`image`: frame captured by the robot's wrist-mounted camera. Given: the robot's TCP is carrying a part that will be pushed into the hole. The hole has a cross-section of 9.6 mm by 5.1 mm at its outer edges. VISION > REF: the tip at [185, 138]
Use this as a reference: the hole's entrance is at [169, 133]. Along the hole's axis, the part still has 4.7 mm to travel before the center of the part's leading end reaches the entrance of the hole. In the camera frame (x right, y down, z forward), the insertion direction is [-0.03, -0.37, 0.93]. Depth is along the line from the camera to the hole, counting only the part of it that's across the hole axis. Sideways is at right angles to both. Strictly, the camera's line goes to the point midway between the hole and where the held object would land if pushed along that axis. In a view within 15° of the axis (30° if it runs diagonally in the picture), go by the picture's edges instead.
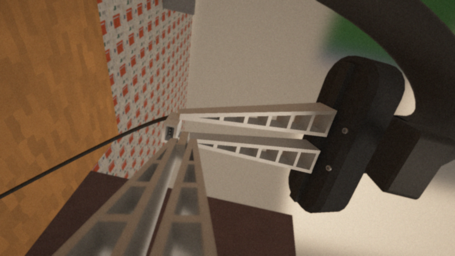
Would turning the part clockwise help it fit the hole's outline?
Yes.

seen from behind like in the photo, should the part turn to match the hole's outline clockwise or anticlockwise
clockwise
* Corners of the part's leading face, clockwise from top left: [182, 130], [189, 131], [189, 145], [181, 144]
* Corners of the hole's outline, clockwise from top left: [166, 126], [174, 127], [172, 141], [164, 140]
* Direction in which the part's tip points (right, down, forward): [-0.03, -0.35, 0.93]
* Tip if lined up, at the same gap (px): [167, 137]
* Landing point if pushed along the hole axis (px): [186, 135]
